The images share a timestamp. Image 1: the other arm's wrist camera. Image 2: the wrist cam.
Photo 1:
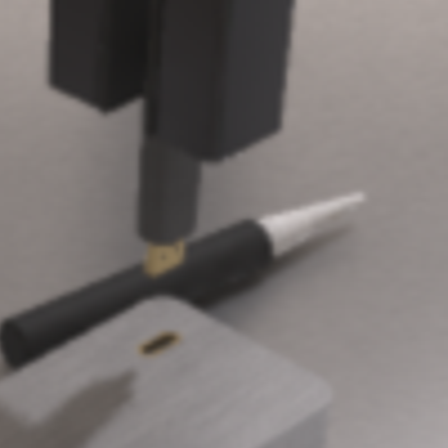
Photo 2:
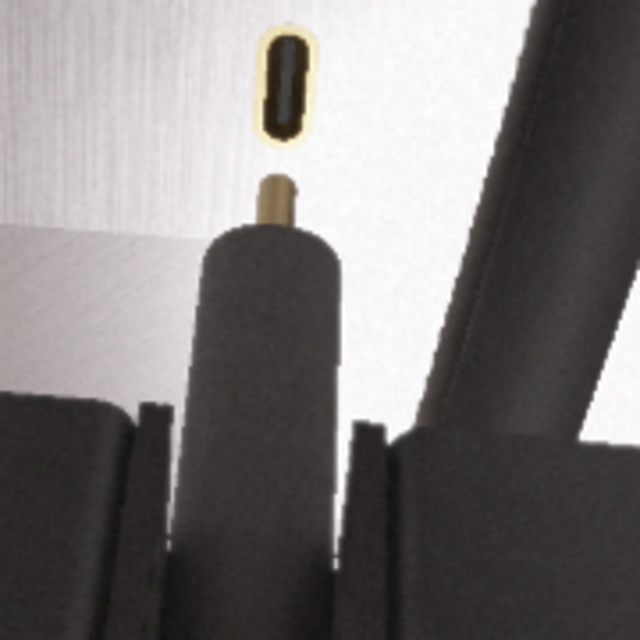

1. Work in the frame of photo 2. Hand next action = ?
It's lined up and straight, so push it straight in.
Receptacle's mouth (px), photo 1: (159, 343)
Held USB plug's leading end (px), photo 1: (164, 266)
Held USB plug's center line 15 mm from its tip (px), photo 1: (168, 191)
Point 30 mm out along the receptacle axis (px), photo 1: (169, 200)
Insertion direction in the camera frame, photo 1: [0.00, 0.77, 0.64]
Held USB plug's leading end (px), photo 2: (275, 225)
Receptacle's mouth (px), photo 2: (285, 88)
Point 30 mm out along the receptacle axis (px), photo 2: (264, 360)
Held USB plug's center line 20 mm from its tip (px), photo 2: (259, 433)
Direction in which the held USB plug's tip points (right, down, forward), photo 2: [0.12, -0.59, 0.80]
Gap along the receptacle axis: 16.7 mm
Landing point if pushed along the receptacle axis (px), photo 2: (286, 85)
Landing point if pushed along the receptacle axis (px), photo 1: (158, 344)
